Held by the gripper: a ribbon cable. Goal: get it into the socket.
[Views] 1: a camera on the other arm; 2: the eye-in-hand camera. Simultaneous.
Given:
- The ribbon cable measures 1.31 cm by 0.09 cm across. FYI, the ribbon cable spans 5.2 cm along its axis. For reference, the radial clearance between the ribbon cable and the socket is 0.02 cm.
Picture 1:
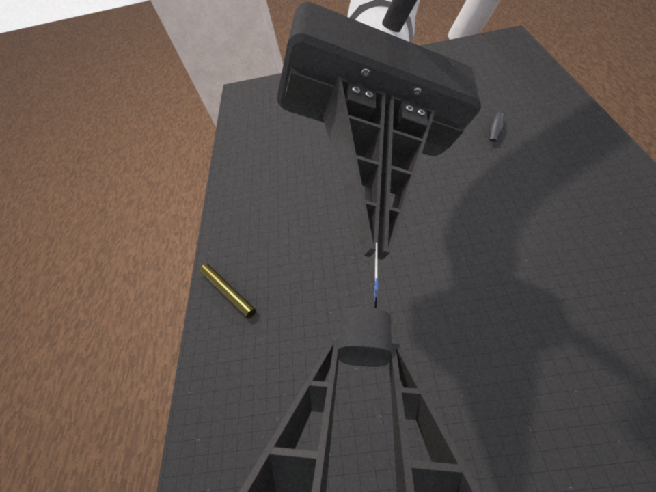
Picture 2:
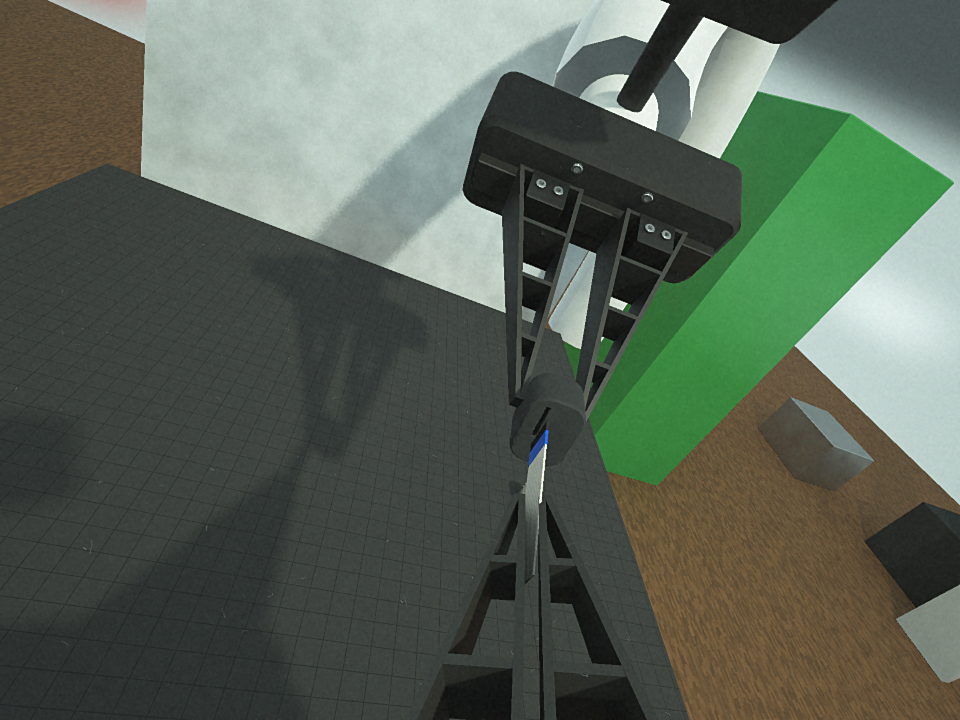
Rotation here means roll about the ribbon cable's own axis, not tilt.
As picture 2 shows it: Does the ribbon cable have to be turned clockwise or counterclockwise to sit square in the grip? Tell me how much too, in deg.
counterclockwise, 22°
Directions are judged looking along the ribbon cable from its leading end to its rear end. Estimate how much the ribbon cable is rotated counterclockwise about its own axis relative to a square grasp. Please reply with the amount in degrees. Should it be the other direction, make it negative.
22
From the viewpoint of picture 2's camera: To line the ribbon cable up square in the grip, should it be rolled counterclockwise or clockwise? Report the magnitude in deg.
counterclockwise, 22°
